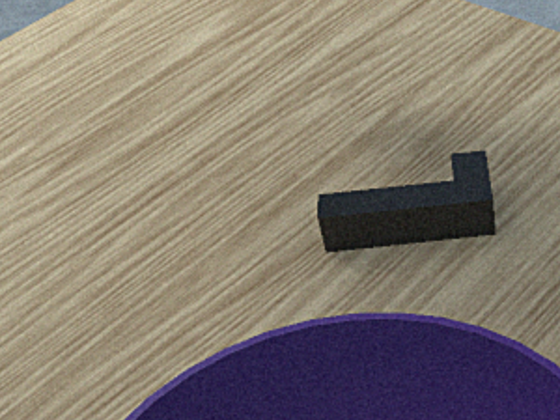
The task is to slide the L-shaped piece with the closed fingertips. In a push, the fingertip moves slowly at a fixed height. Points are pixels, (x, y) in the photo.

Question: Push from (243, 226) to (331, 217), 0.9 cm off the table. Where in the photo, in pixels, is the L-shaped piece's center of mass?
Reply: (421, 208)

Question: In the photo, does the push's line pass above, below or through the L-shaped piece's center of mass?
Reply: Through it

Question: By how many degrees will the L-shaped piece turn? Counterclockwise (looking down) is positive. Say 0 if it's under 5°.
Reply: 0
